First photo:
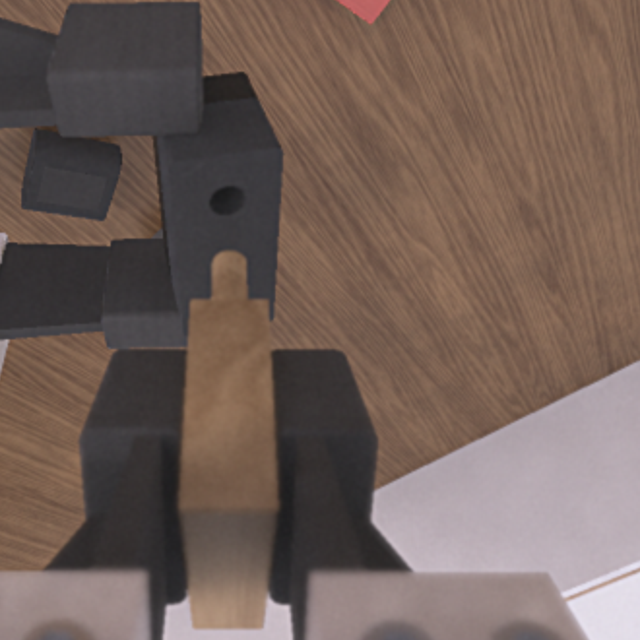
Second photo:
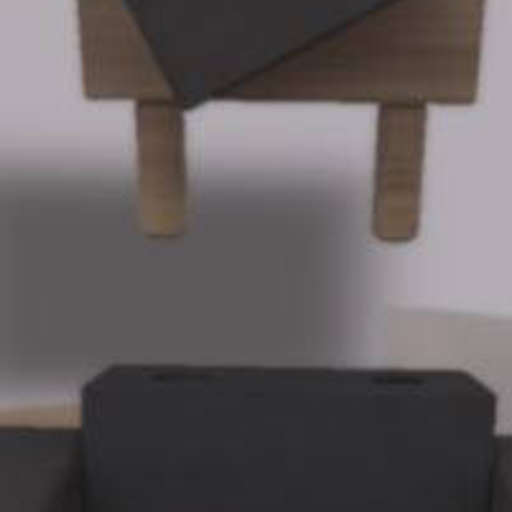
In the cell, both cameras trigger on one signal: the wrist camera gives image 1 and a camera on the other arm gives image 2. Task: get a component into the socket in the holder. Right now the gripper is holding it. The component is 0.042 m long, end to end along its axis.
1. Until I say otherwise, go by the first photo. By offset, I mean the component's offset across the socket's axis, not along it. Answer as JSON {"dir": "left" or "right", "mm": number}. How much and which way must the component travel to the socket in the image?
{"dir": "right", "mm": 2.8}
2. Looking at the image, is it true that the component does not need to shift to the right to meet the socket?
No
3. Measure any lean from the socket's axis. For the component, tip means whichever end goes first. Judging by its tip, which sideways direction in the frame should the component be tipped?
Left
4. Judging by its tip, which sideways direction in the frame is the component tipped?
Right
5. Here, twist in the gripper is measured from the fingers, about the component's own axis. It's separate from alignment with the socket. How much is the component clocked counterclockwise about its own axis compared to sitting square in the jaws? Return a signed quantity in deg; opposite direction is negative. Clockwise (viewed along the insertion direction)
0
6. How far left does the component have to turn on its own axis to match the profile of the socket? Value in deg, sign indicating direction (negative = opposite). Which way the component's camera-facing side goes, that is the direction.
1
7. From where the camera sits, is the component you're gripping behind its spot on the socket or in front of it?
In front
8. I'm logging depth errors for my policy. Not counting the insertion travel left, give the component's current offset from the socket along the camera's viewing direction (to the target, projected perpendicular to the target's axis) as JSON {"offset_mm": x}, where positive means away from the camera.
{"offset_mm": -1.8}
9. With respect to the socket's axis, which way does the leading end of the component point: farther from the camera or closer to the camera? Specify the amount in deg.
3 degrees farther
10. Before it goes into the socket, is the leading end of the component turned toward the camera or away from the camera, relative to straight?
away
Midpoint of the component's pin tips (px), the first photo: [229, 313]
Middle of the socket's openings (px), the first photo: [228, 253]
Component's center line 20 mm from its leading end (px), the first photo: [228, 421]
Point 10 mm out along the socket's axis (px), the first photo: [241, 294]
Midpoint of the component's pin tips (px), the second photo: [279, 237]
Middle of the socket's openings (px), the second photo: [288, 378]
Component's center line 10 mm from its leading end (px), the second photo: [280, 133]
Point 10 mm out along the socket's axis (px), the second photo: [290, 284]
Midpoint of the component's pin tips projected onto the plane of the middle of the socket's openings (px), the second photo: [277, 383]
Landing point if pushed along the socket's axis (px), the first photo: [210, 251]
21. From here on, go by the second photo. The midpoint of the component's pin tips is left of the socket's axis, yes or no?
Yes
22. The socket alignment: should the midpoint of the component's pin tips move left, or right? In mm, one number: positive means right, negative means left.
1.2
